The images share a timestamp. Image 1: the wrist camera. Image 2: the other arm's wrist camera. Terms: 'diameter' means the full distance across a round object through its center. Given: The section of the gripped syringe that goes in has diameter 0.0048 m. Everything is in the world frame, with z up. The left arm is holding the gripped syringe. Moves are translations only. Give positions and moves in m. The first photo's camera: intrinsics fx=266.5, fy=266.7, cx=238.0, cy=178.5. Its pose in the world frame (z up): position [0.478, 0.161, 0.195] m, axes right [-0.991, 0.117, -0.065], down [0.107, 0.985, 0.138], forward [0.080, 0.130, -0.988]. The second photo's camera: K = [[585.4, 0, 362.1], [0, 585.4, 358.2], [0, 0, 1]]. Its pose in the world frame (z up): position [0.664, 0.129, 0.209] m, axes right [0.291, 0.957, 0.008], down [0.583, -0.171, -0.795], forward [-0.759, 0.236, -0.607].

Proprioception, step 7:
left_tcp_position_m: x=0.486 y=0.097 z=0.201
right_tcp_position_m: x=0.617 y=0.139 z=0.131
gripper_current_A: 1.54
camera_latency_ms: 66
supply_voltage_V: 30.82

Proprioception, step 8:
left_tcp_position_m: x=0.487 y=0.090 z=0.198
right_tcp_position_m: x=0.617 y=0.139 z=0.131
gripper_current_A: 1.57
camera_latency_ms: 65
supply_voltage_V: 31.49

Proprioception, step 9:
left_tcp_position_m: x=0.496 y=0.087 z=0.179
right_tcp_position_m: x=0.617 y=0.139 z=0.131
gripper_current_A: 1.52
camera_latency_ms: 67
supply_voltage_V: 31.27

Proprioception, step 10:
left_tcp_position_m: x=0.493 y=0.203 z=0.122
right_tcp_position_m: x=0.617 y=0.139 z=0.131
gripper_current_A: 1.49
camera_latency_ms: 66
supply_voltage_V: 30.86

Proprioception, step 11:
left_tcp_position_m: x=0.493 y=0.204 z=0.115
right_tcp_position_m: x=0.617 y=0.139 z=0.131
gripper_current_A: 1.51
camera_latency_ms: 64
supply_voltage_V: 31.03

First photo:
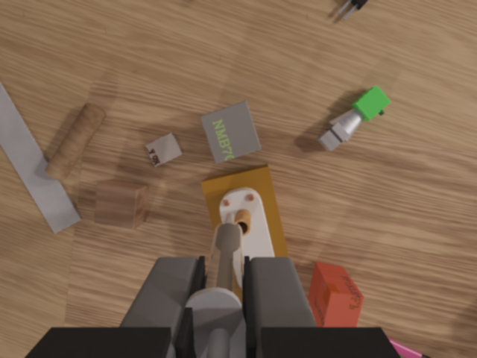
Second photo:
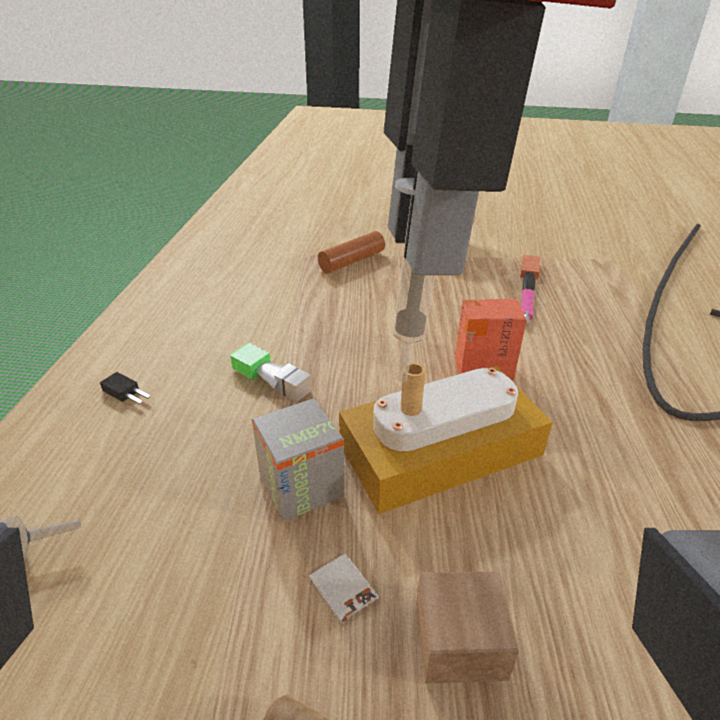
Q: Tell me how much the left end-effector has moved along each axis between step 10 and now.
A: x=0.000 y=0.001 z=-0.007
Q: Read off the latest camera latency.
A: 64 ms
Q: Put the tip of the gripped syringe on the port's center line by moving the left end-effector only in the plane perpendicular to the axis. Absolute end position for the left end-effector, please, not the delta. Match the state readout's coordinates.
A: x=0.488 y=0.211 z=0.115
